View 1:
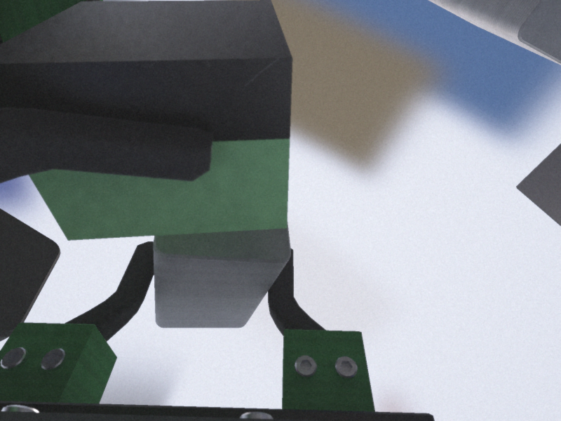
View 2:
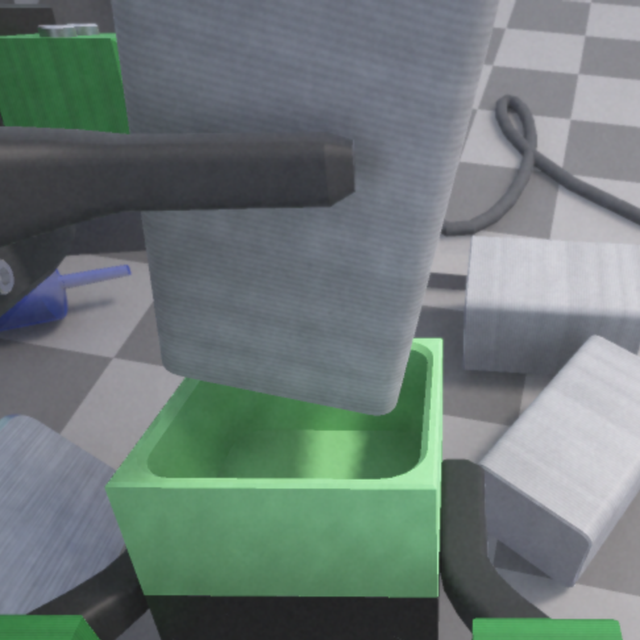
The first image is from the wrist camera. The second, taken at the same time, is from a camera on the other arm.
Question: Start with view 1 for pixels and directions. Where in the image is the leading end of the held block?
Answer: (226, 202)
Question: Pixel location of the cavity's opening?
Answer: (192, 173)
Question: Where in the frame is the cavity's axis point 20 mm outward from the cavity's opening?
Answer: (205, 238)
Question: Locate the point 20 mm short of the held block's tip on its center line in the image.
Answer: (215, 244)
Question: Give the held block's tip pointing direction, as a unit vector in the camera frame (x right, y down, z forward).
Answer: [0.28, -0.57, -0.77]
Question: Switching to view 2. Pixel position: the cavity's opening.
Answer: (304, 397)
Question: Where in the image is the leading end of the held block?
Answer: (303, 322)
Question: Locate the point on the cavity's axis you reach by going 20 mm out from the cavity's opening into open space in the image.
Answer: (284, 255)
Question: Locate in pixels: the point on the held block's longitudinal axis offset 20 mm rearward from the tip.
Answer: (314, 194)
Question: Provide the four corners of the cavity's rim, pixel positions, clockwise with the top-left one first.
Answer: (222, 341), (428, 343), (418, 474), (130, 472)
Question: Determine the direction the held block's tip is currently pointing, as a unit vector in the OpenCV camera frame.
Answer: [-0.23, 0.67, 0.71]
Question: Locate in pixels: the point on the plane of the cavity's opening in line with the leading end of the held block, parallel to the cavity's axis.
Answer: (310, 373)
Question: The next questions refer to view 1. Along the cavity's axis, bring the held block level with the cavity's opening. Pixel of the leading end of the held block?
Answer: (223, 173)
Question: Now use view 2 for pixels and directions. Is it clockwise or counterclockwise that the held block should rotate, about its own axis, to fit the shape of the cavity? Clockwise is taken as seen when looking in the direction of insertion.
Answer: counterclockwise
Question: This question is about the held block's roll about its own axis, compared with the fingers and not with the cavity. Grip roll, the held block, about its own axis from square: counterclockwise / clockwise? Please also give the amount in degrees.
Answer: 6° clockwise
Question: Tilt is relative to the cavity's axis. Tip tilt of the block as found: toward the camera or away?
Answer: As found, the tip is tilted 18° away from the camera.
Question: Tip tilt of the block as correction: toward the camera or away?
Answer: As correction, the tip should be tilted 18° toward the camera.
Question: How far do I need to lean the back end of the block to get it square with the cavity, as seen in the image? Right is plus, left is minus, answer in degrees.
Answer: -9°
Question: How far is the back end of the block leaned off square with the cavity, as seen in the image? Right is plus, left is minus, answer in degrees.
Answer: 9°
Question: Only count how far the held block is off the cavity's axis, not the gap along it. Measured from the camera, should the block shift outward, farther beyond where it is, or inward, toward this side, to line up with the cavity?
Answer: Inward
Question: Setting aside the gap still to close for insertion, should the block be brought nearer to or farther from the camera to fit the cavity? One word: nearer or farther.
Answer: nearer
